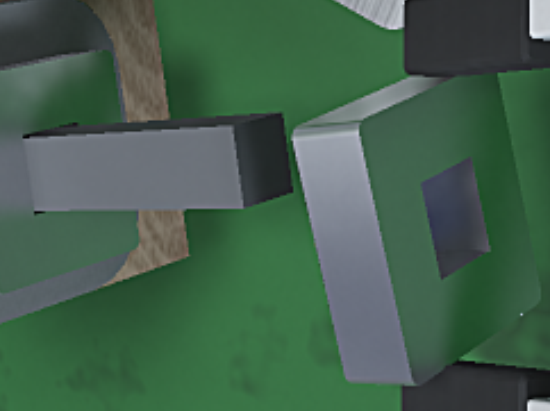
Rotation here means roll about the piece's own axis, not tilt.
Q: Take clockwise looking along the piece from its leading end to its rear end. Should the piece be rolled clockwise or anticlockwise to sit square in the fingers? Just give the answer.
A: Anticlockwise
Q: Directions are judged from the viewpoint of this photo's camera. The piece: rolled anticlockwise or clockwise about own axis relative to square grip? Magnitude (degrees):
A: Anticlockwise, 17°
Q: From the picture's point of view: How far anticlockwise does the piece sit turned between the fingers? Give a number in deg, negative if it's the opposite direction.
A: 17
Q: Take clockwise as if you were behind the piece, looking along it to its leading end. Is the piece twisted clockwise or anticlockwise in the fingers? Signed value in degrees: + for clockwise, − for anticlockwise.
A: -17
